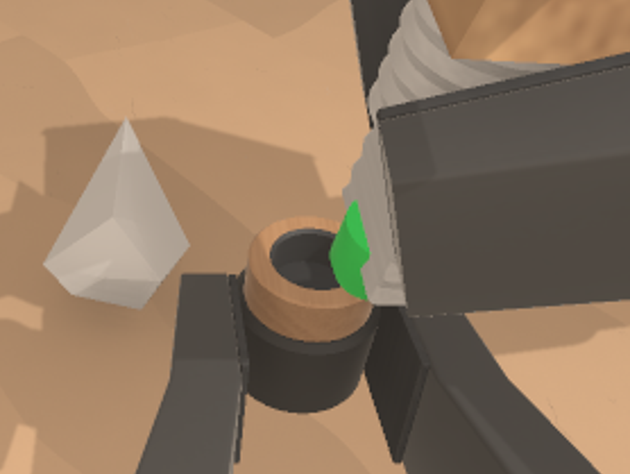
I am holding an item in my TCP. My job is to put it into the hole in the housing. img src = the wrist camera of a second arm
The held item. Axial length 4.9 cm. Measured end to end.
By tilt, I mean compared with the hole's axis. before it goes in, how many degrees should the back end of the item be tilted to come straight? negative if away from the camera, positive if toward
-7°
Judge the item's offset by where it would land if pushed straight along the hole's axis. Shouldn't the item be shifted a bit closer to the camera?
No
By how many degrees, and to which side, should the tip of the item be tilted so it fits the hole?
7° to the right
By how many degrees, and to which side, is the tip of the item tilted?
7° to the left
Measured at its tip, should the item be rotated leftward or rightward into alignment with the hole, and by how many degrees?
Rightward, 7°
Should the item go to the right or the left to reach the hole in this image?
The left
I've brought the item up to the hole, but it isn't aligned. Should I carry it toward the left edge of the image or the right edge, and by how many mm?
The left edge, 7 mm
